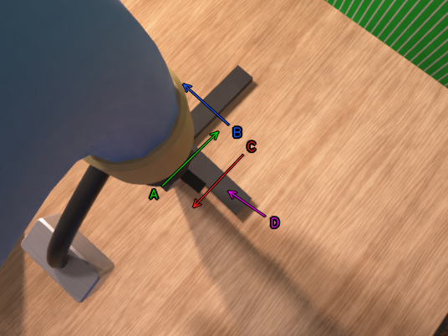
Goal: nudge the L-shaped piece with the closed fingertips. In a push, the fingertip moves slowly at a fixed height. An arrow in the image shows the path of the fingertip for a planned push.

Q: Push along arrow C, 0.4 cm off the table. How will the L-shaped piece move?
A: It slides, and turns clockwise by about 35° (seen from above).
